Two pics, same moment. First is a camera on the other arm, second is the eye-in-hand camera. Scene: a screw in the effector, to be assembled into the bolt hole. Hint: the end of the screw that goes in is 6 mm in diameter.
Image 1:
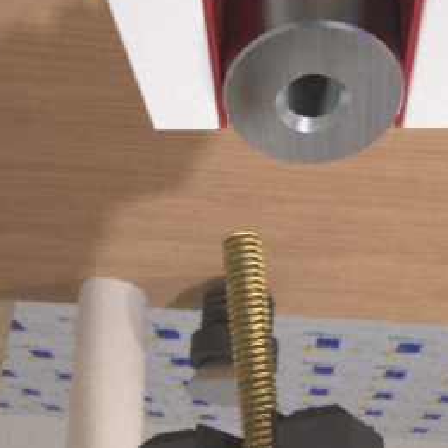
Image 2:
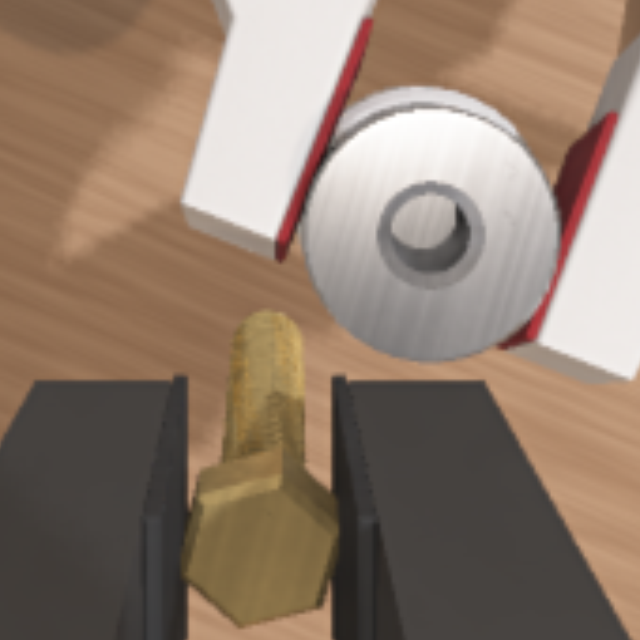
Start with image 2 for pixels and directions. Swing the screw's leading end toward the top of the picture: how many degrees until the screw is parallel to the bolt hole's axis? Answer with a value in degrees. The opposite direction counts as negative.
-11
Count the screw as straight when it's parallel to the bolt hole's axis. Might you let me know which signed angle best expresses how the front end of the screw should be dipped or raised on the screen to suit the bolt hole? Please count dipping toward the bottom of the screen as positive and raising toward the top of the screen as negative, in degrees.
+11°
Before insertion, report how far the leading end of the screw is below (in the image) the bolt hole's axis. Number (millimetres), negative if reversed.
8.0
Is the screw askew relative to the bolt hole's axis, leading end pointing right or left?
Left
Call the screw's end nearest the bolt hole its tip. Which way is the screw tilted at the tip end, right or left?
Left
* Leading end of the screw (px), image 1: (241, 238)
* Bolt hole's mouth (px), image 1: (312, 104)
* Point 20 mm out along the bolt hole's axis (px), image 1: (313, 243)
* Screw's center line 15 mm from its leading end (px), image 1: (251, 340)
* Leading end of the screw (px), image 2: (267, 343)
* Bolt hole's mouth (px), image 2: (431, 235)
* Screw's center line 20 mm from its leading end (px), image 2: (264, 438)
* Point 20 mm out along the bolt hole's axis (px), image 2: (441, 259)
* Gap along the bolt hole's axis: 11.3 mm
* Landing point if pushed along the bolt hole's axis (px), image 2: (274, 323)
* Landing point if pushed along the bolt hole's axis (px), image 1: (243, 171)
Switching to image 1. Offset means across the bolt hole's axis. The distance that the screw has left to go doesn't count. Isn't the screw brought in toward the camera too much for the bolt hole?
No
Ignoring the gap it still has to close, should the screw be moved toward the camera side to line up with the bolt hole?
Yes
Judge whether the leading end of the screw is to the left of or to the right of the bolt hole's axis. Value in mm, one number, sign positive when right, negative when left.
-9.4
